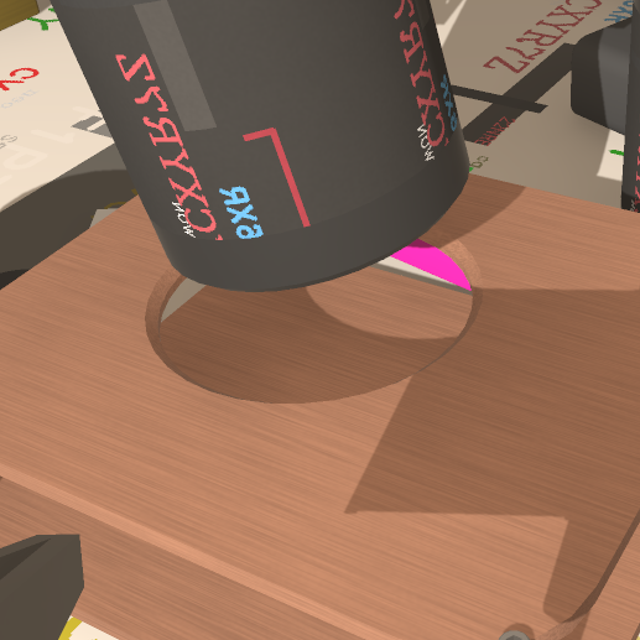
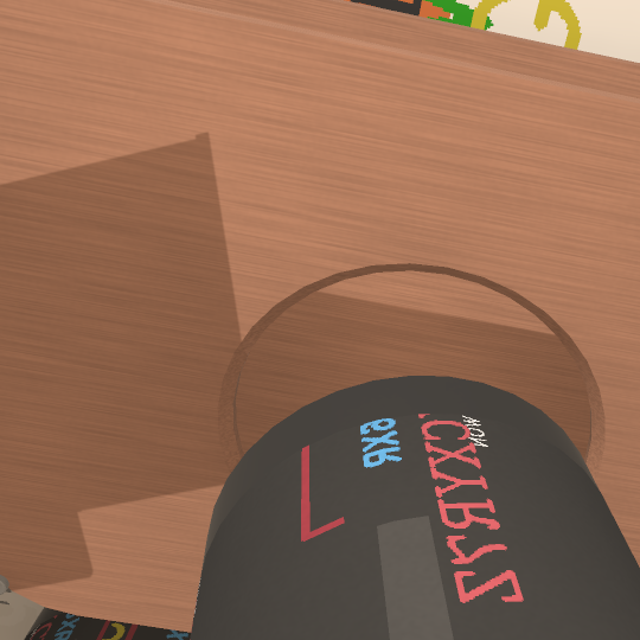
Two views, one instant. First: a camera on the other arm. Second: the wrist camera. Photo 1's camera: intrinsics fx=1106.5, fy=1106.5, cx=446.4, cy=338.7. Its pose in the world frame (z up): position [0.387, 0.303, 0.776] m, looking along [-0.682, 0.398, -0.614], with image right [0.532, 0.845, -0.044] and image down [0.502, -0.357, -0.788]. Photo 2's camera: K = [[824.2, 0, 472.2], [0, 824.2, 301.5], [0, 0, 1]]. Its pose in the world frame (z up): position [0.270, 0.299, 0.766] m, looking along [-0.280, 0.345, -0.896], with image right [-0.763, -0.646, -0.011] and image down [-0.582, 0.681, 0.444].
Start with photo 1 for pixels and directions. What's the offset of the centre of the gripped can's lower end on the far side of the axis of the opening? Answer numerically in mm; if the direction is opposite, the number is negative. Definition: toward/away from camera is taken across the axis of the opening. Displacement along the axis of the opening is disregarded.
6.6
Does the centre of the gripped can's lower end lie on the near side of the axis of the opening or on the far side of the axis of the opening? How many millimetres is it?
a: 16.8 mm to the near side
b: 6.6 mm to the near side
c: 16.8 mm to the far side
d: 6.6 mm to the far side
d
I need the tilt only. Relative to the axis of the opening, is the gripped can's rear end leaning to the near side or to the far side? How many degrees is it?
3° to the far side
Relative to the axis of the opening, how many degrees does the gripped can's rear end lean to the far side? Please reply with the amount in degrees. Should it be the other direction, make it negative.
3
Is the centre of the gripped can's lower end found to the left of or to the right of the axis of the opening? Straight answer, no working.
right
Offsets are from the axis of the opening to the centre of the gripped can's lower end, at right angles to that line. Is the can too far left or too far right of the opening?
right
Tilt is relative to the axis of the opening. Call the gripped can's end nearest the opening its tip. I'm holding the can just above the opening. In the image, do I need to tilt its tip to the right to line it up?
No
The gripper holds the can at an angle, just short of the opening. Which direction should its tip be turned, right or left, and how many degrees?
Left, 10 degrees
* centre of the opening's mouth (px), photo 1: (315, 292)
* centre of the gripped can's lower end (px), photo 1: (319, 206)
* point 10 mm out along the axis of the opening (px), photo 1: (308, 248)
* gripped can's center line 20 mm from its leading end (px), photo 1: (285, 109)
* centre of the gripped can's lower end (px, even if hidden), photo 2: (408, 536)
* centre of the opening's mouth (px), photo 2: (411, 440)
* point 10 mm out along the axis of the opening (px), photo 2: (406, 478)
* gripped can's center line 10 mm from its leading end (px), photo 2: (415, 583)
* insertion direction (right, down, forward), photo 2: [0.01, -0.44, 0.90]
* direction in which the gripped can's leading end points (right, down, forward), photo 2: [-0.18, -0.41, 0.89]
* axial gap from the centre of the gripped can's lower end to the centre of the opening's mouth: 14.8 mm
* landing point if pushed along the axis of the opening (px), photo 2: (415, 475)
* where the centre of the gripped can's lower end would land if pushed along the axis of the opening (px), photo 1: (328, 271)
